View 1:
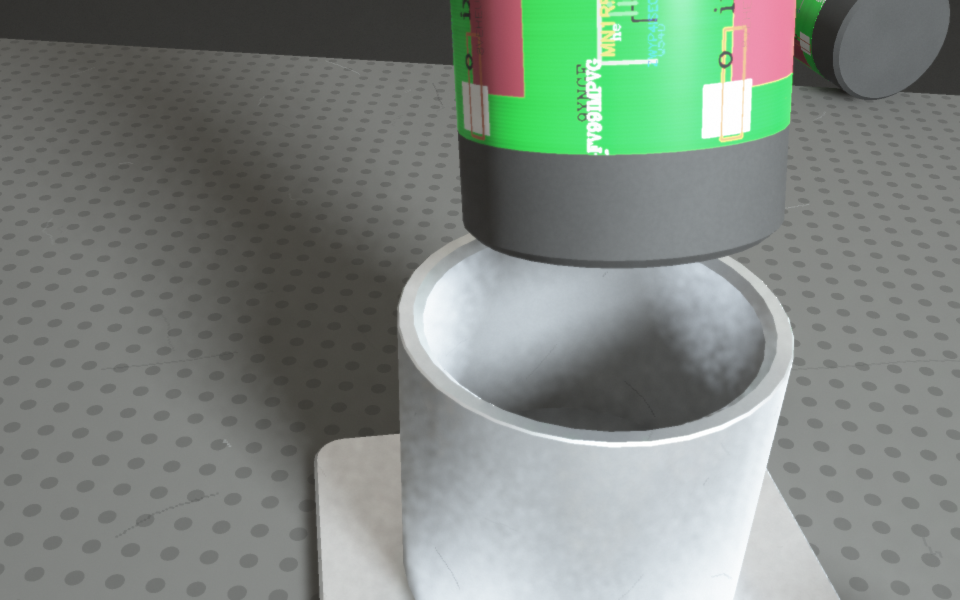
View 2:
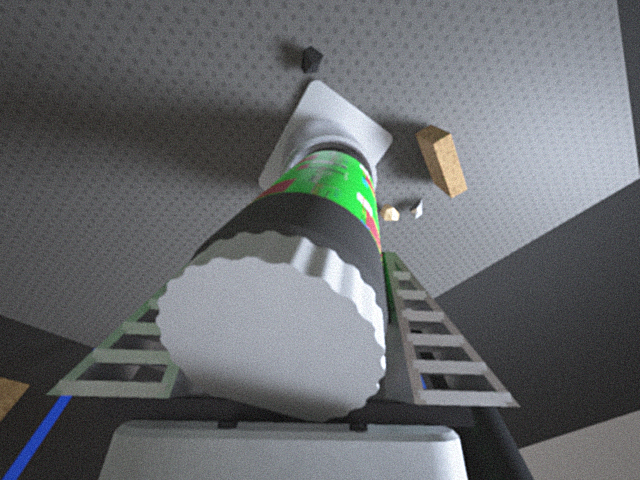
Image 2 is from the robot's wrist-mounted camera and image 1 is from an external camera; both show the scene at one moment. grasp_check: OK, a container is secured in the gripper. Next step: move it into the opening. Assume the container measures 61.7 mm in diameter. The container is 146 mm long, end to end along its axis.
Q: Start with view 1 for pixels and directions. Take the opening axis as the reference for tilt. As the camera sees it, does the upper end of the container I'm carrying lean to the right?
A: No
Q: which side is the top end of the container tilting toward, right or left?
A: left
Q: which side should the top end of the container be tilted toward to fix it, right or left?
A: right
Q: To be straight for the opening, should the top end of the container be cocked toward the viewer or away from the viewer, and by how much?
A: Toward the viewer, 14°
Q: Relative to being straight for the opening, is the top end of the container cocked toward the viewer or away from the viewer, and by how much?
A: Away from the viewer, 14°
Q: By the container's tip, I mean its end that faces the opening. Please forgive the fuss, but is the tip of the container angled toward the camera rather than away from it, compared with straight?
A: Yes
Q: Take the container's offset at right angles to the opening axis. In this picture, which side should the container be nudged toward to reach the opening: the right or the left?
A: It should be nudged toward the left.
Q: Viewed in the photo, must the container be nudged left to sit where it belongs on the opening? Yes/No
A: Yes
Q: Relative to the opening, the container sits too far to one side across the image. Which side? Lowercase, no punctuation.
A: right
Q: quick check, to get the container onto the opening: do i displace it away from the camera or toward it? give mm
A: toward the camera, 3.8 mm
